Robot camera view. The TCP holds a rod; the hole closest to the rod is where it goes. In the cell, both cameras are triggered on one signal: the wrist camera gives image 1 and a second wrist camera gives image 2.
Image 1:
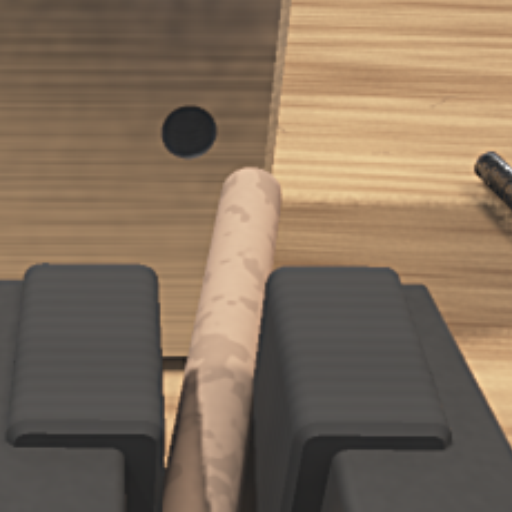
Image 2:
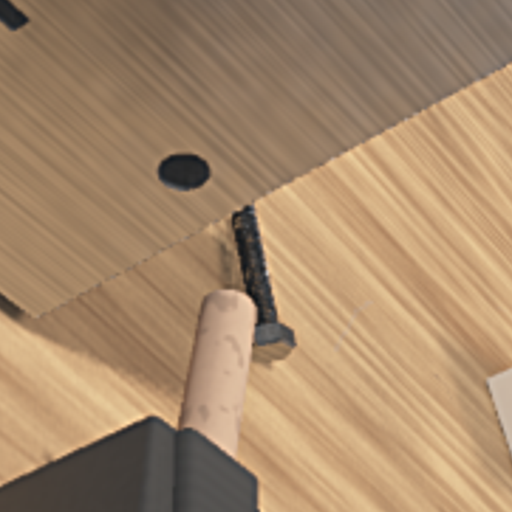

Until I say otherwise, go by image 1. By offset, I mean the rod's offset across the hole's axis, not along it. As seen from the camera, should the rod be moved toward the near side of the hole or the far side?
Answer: far

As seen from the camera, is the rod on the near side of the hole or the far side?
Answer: near

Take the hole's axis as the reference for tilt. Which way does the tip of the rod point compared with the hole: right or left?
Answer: Right

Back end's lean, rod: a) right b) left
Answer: b

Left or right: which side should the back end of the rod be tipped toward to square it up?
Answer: Right

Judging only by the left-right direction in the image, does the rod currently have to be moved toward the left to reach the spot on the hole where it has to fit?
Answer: Yes

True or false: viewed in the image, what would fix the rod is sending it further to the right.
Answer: False
